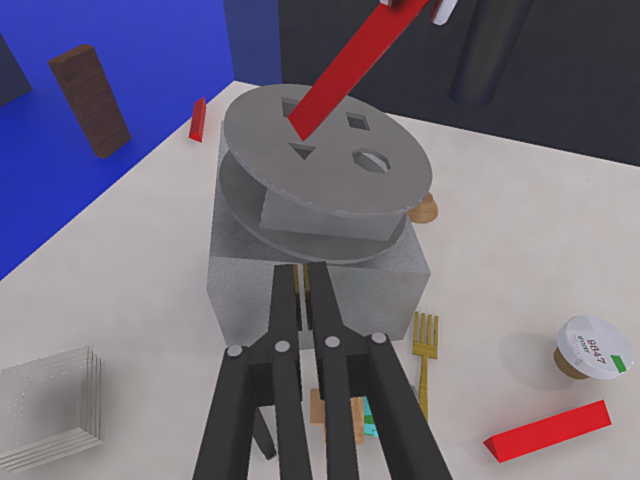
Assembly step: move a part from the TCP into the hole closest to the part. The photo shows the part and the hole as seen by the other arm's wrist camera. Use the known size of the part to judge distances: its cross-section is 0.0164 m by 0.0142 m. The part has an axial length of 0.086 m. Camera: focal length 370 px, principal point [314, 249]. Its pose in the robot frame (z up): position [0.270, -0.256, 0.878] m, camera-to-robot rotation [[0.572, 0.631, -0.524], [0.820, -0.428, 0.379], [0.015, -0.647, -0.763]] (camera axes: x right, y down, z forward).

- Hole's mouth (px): [302, 149]
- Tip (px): [300, 131]
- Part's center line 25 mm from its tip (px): [333, 92]
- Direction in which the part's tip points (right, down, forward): [-0.64, 0.55, 0.53]
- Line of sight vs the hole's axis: 58°
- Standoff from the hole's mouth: 15.6 mm
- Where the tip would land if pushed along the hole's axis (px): [293, 156]
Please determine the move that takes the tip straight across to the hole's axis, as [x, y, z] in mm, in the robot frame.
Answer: [-4.8, 8.9, -1.4]
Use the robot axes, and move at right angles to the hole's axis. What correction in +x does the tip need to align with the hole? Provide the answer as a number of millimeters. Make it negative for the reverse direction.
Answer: -4.8
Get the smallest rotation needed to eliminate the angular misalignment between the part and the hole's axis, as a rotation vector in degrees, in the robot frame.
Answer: [22, -12, 0]
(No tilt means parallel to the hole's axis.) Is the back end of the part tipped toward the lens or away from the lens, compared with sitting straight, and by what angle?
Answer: Away from the lens, 7°
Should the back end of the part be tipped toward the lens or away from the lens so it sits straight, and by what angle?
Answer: Toward the lens, 7°
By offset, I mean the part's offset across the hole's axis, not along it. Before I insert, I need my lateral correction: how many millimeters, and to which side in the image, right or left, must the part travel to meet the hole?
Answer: 3.5 mm, right
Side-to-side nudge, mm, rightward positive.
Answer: 3.5 mm
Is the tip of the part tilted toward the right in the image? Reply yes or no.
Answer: no
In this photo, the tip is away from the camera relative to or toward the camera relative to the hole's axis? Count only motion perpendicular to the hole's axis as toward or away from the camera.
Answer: Toward
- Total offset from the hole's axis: 10.2 mm
